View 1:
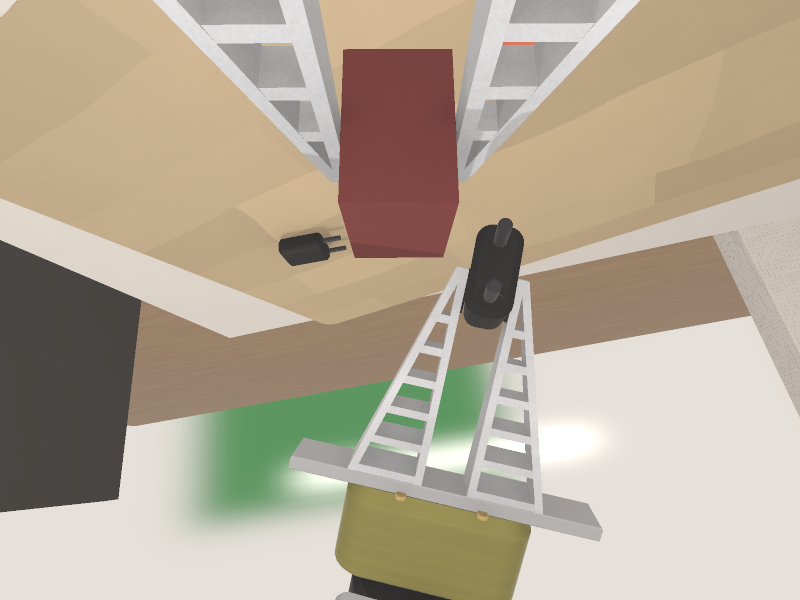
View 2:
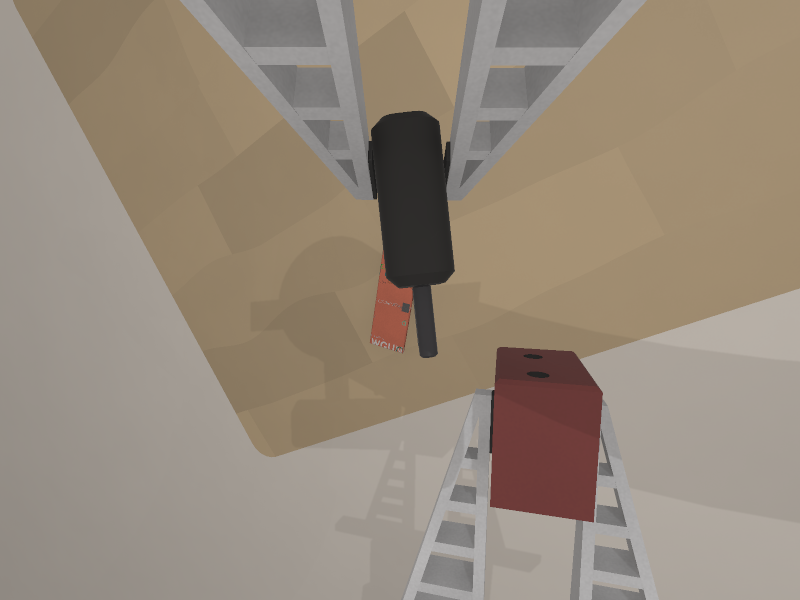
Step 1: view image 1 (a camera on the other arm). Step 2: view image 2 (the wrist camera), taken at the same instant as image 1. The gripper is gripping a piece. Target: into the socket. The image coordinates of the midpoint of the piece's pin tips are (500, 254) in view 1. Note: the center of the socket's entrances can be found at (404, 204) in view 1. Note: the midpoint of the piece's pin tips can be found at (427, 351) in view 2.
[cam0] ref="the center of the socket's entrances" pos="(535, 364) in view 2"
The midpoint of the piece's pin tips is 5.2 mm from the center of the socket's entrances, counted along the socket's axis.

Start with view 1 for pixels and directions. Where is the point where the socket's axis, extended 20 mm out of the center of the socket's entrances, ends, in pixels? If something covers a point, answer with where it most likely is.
(403, 232)
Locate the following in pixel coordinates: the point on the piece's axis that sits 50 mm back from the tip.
(488, 288)
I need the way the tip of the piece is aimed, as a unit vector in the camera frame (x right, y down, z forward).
[-0.14, -0.17, -0.98]
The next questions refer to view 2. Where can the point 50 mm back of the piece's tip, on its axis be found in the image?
(407, 159)
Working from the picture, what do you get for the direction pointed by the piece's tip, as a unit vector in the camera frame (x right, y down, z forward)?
[0.10, 0.99, 0.01]
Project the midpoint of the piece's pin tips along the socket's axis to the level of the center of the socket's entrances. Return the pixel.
(426, 370)
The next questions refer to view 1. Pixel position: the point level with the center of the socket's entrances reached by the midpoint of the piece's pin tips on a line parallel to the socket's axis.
(504, 248)
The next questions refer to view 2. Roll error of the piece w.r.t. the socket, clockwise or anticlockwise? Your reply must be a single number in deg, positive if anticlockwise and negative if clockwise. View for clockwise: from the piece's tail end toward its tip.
+13
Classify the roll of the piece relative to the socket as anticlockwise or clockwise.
anticlockwise
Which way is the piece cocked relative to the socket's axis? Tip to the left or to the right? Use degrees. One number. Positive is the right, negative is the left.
+8
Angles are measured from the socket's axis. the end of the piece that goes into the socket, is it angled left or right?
right
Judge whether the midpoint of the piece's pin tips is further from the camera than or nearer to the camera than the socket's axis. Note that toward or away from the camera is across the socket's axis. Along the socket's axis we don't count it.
nearer
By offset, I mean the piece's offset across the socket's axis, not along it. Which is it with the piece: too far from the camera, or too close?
Too close to the camera, 12.6 mm.
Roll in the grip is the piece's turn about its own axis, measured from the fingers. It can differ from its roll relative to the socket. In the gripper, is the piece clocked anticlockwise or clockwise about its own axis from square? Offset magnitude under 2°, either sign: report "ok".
ok
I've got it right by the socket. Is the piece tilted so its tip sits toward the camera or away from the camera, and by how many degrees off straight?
Tip toward the camera, 5°
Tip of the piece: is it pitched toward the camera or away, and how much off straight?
Toward, 5°
